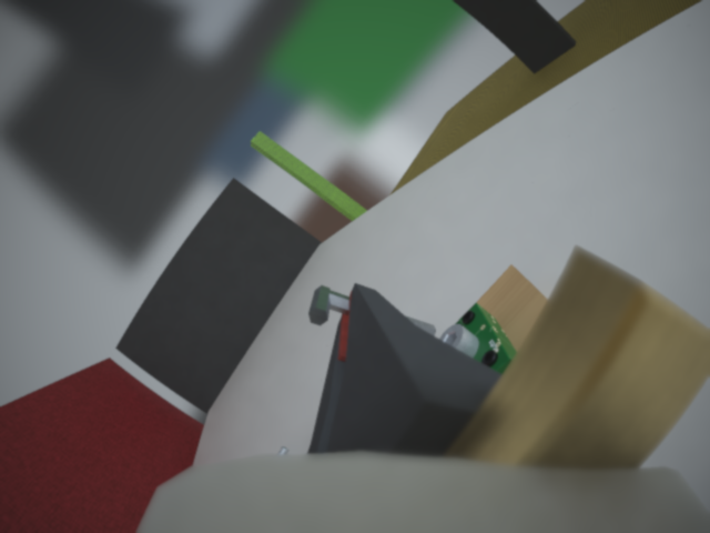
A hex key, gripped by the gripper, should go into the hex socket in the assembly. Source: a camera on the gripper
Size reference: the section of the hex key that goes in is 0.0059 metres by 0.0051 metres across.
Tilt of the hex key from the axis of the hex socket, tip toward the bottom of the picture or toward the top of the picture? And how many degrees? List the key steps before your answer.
Tip at (432, 333)
30 mm back along its center line: (348, 305)
If it were straight, that would be at (362, 283)
The difference has a component of 27.2 px toward the bottom of the picture
At about 3.21 px/mm, that's 27.2 / 3.21 = 8.5 mm
Its rear end leans asin(8.5 / 30) = 16° that way, so its tip points toward the top of the picture
Final answer: 16 deg up
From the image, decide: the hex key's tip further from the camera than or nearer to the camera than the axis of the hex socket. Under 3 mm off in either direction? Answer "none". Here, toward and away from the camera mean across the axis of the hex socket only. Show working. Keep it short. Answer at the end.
Tip at (432, 333), hex socket at (449, 339)
Gap along the axis ≈ 6.5 mm
Pushed straight in, it lands at (445, 343)
Its miss has a component of 0.8 px further from the camera
Scale that way ≈ 1.5 px/mm
Offset = 0.8 / 1.5 = 0.5 mm
Final answer: none
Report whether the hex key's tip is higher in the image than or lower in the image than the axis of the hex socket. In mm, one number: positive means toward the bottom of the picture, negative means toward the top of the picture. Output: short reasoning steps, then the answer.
Tip at (432, 333), hex socket at (449, 339)
Gap along the axis ≈ 6.5 mm
Pushed straight in, it lands at (445, 343)
Its miss has a component of 5.0 px toward the bottom of the picture
Scale that way ≈ 2.93 px/mm
Offset = 5.0 / 2.93 = 1.7 mm
Final answer: +1.7
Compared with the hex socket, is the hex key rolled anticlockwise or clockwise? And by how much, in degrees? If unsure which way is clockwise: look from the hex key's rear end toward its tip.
Unclear from this view: somewhere between 10 deg clockwise and 20 deg anticlockwise. I'd look again from closer, or from another side.
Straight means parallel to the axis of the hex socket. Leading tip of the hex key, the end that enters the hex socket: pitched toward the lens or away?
Toward the lens
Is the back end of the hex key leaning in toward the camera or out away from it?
away
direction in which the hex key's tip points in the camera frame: [0.94, 0.33, 0.12]
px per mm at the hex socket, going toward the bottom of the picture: 2.9
